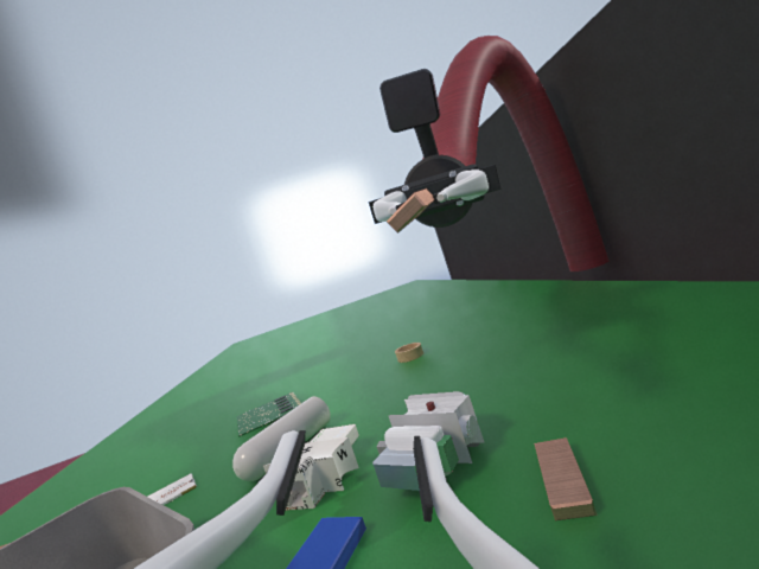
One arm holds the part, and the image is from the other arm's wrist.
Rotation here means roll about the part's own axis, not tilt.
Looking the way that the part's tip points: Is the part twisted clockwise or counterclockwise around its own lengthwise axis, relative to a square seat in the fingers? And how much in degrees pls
29.2 deg clockwise
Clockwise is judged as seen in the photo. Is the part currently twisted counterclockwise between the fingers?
yes
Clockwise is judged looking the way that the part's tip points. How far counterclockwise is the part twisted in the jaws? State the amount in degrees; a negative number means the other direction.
-29.2
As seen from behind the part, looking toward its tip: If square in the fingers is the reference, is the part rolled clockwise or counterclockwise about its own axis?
clockwise
